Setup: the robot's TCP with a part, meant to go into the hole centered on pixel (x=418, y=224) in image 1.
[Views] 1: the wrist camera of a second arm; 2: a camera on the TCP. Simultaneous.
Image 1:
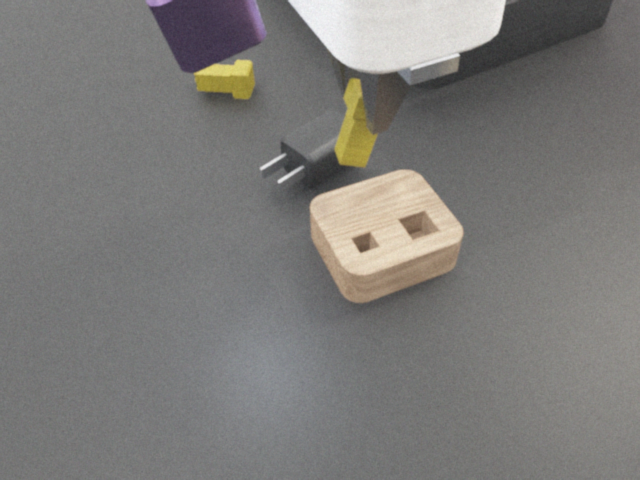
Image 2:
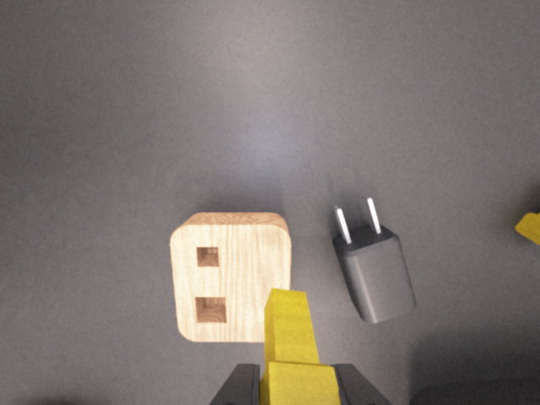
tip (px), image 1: [349, 158]
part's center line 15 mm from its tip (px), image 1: [360, 127]
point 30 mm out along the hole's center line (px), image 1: [427, 170]
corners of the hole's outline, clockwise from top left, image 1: [398, 218], [424, 209], [440, 230], [412, 239]
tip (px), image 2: [284, 299]
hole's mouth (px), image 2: [210, 310]
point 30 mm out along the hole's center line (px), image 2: [186, 377]
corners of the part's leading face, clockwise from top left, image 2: [272, 287], [303, 291], [294, 311], [265, 307]
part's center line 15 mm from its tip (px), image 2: [289, 347]
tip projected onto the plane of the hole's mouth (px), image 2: [281, 271]
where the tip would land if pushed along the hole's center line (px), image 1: [348, 191]
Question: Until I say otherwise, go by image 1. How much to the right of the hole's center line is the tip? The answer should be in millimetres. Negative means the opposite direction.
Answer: -30.9
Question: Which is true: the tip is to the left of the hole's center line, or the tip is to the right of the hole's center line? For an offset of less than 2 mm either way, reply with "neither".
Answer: left
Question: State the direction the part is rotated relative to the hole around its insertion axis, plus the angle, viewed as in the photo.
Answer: clockwise, 13°
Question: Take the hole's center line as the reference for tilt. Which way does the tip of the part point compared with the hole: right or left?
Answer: Left
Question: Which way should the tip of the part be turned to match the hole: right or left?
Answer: Right
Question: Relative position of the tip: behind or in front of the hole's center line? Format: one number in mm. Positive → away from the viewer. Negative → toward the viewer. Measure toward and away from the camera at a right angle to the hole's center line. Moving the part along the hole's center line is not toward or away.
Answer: 16.2
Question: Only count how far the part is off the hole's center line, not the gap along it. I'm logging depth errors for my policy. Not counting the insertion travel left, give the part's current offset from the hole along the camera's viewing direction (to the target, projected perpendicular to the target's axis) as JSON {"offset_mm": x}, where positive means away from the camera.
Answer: {"offset_mm": 16.2}
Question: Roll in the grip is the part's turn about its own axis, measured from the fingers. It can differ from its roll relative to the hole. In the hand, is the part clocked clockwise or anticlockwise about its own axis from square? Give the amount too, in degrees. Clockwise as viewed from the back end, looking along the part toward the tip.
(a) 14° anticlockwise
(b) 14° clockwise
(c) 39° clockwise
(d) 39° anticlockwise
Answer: b
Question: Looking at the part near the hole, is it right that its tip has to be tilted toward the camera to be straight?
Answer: No
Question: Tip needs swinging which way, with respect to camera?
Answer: Away from the camera.
